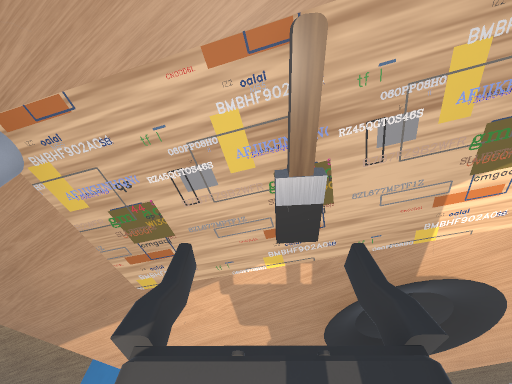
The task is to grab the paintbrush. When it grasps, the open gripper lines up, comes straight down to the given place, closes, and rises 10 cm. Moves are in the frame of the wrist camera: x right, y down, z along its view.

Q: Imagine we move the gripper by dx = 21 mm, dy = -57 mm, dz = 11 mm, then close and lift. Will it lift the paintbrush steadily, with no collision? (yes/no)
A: no
